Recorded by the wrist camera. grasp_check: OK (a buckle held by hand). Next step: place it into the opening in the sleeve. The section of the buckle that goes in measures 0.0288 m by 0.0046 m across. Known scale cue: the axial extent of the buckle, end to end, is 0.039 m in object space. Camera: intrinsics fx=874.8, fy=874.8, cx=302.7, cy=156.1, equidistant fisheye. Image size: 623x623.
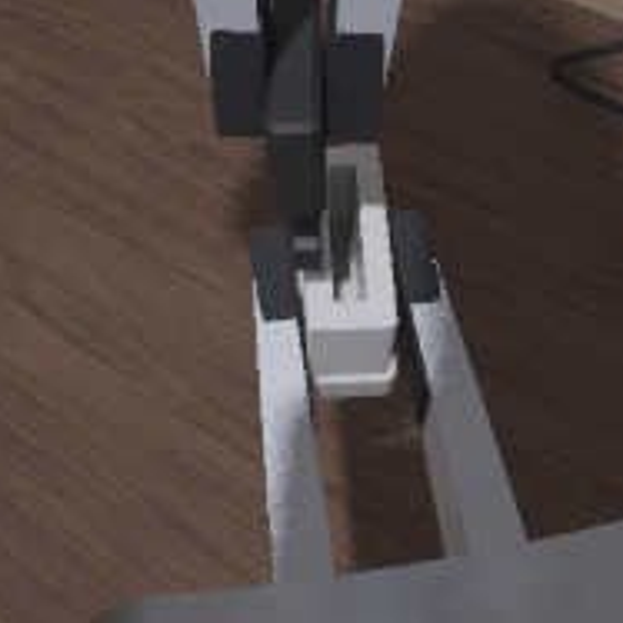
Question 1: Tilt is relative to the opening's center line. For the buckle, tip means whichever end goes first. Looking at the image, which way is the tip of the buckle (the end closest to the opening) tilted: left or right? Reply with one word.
right
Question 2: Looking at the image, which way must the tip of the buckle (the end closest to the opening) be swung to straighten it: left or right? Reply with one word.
left
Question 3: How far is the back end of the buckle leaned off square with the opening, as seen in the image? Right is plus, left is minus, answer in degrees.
-3°
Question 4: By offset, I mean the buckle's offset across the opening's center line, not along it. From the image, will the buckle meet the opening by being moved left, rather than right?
No
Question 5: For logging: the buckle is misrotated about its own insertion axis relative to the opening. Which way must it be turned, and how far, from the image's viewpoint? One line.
counterclockwise 3 degrees
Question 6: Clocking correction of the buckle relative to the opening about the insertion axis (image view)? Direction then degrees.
CCW 3 deg
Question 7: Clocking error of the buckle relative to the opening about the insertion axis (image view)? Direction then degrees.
CW 3 deg
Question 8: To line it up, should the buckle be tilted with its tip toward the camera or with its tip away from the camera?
Tilt it 3° with its tip away from the camera.
